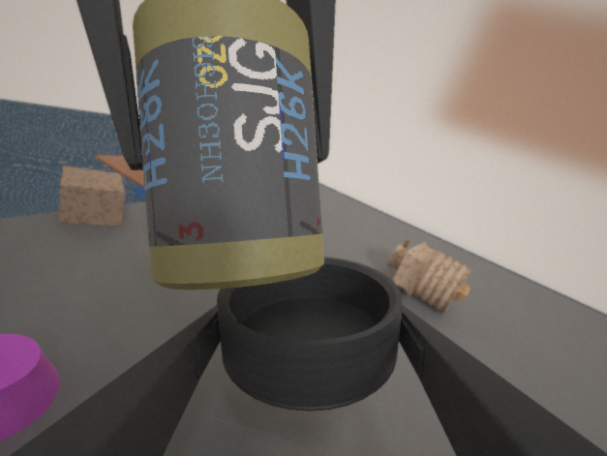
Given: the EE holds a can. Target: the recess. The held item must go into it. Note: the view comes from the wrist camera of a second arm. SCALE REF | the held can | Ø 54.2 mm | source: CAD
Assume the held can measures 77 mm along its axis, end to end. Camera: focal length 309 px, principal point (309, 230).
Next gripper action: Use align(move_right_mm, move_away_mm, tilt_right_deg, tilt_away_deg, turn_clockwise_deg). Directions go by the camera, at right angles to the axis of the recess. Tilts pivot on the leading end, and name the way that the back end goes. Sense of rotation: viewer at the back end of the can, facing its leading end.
align(23.4, 11.4, 2, -16, 0)

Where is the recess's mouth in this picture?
(309, 288)

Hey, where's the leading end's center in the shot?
(243, 273)

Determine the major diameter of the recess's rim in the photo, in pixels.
160 px

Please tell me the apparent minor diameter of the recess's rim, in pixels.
76 px

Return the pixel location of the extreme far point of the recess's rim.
(302, 259)

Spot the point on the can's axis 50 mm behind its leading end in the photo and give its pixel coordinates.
(232, 123)

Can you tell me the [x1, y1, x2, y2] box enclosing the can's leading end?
[160, 263, 318, 289]

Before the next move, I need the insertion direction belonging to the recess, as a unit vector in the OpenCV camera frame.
[0.00, 0.96, 0.28]

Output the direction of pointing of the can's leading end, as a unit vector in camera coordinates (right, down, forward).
[0.07, 1.00, 0.01]

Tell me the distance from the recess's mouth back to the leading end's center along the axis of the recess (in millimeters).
12.3 mm

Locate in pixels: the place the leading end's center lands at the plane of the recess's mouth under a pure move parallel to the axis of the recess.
(245, 306)

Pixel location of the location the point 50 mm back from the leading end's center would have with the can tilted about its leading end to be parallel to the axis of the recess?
(232, 113)

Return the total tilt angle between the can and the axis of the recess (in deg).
16 deg
